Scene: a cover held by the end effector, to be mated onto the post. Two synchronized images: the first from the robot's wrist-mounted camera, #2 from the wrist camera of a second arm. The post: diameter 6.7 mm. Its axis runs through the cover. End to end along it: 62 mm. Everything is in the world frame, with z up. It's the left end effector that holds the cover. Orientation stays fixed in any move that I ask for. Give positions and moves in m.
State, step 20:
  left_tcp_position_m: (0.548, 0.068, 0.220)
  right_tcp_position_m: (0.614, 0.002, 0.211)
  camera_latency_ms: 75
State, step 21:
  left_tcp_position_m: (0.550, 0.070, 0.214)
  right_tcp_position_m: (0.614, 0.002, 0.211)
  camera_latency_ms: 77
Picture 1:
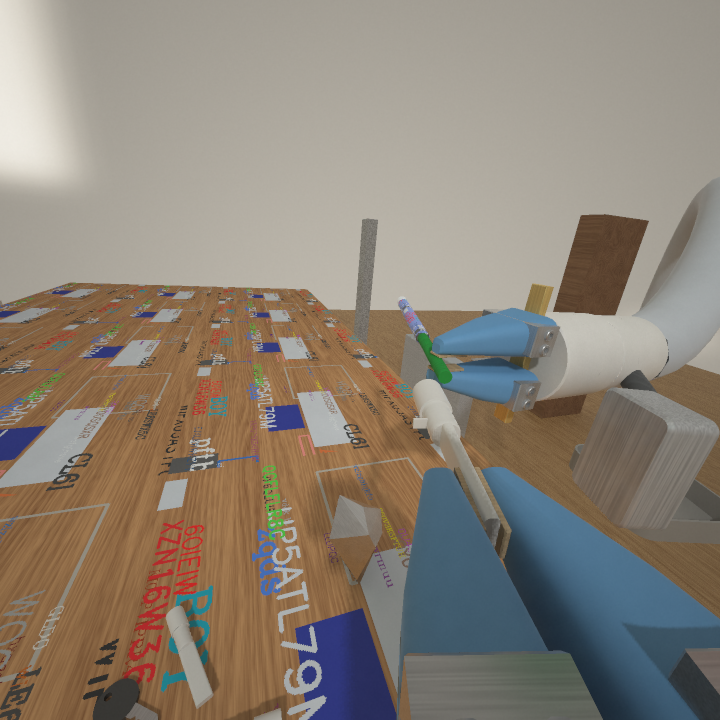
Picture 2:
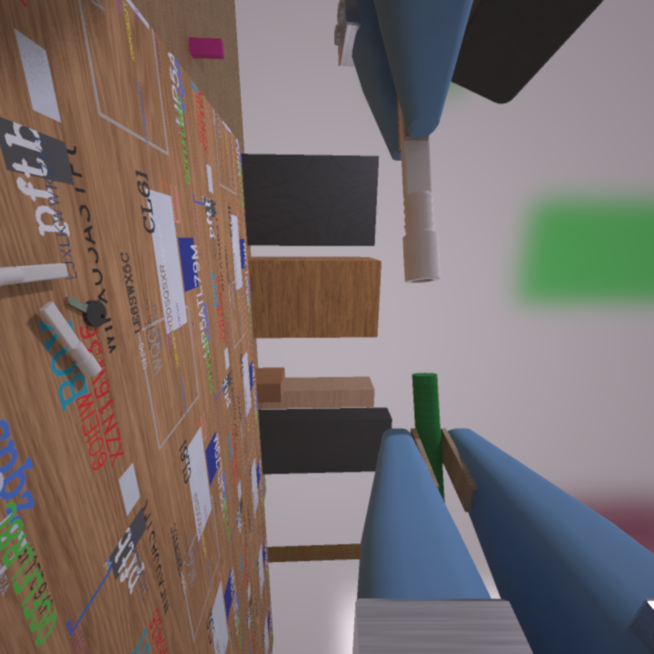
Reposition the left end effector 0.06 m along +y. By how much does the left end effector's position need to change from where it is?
(0.000, 0.060, 0.000)
